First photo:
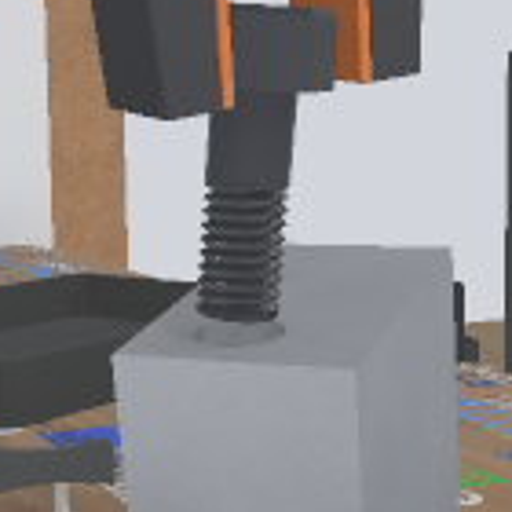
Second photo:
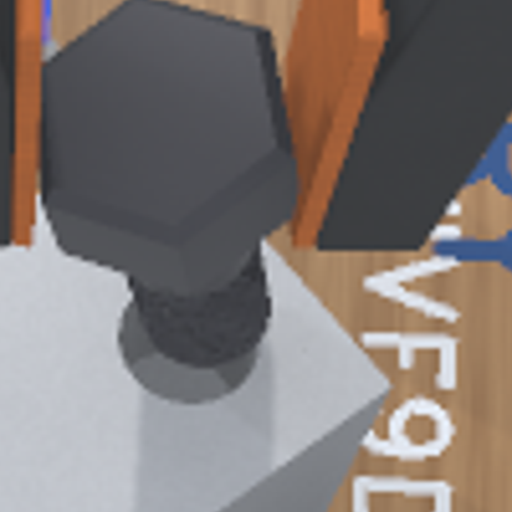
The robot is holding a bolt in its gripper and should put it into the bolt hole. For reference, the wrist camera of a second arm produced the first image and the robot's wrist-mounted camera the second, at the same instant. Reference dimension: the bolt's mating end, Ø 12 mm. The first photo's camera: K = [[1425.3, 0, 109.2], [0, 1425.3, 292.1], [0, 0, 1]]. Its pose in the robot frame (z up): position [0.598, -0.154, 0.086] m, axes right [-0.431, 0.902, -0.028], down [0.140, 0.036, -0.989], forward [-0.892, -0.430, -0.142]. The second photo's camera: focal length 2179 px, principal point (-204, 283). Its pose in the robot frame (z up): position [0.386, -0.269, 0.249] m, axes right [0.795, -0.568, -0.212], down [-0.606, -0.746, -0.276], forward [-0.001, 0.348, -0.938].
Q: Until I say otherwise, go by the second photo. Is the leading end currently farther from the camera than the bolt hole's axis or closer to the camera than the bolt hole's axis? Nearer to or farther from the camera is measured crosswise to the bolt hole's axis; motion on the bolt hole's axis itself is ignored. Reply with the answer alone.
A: farther
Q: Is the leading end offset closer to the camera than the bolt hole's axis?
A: no
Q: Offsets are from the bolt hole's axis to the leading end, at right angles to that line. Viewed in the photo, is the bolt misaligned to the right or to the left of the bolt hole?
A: Right
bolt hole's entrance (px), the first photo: (240, 332)
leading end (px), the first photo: (236, 314)
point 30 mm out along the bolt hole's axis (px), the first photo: (224, 121)
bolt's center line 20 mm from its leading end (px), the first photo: (248, 170)
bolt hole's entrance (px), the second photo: (188, 337)
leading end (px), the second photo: (205, 309)
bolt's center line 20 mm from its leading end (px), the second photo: (184, 225)
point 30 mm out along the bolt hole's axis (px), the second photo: (220, 207)
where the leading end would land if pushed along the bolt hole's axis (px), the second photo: (202, 322)
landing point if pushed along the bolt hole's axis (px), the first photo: (238, 336)
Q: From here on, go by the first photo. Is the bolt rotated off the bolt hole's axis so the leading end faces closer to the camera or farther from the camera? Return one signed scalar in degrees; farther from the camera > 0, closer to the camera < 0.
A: -6
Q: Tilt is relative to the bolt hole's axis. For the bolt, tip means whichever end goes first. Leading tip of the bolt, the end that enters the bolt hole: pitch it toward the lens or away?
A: Away
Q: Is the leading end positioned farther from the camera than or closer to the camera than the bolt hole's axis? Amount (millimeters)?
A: 2 mm closer
